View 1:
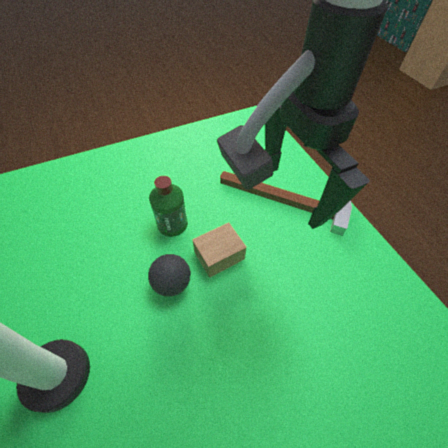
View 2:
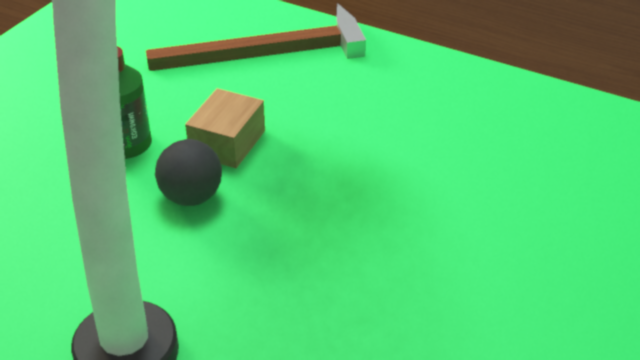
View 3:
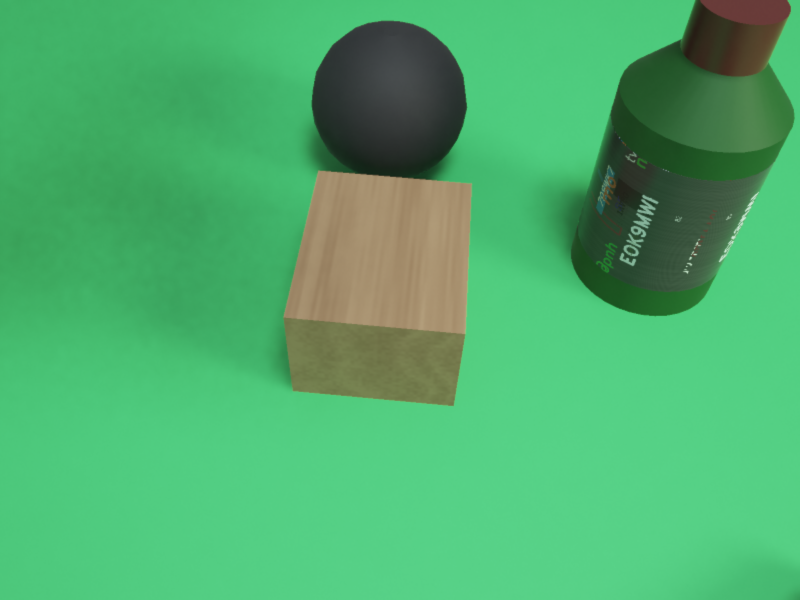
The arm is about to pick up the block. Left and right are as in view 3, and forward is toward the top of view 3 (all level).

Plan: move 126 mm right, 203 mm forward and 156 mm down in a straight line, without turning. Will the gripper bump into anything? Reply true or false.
true
